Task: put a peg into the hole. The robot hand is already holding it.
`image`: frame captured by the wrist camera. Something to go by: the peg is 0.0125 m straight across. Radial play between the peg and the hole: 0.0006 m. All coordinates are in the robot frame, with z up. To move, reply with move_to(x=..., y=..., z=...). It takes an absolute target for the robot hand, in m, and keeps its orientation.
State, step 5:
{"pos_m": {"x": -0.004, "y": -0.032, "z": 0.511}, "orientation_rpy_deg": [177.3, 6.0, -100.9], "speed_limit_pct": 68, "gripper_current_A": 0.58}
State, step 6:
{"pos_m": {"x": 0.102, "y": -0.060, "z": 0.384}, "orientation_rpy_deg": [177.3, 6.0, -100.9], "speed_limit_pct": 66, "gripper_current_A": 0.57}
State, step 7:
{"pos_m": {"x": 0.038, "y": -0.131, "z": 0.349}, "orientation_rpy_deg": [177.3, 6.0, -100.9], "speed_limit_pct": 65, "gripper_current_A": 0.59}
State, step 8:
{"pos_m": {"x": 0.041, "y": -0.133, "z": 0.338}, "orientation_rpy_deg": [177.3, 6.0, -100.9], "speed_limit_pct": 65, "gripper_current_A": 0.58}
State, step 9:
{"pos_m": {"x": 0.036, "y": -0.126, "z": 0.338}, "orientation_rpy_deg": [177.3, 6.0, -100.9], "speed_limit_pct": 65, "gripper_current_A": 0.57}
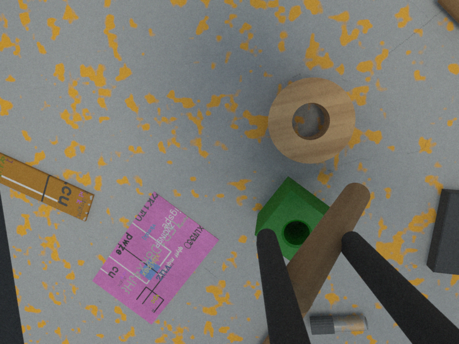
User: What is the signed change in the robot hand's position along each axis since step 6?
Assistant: {"x": -0.066, "y": -0.066, "z": -0.046}
